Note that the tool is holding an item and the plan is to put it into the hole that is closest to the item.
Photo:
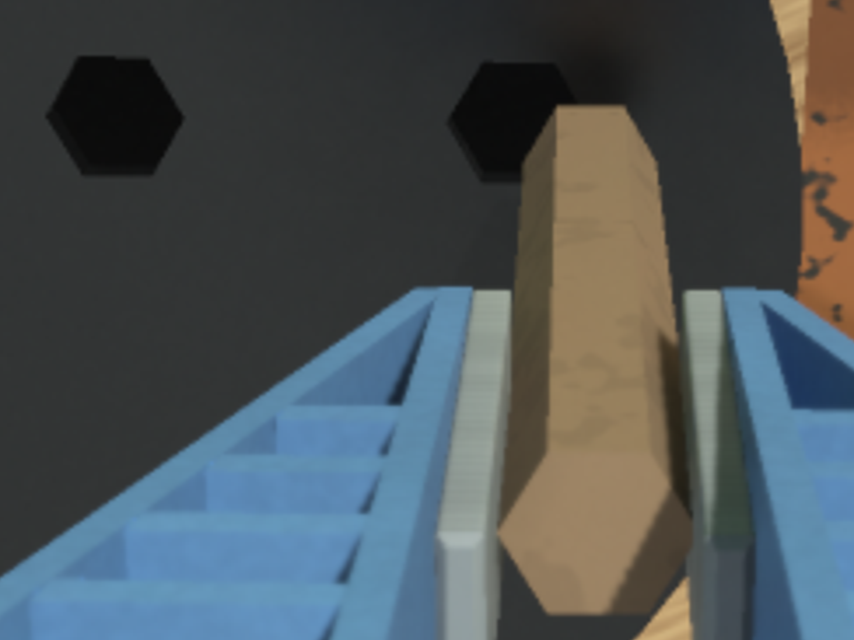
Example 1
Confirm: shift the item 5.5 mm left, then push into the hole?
Yes. It's already straight, so go ahead.
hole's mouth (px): [517, 123]
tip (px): [589, 162]
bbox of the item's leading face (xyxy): [527, 106, 651, 217]
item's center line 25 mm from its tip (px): [592, 263]
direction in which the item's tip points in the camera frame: [0.09, -0.35, 0.93]
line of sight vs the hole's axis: 14°
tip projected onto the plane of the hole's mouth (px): [590, 123]
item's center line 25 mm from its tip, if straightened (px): [588, 266]
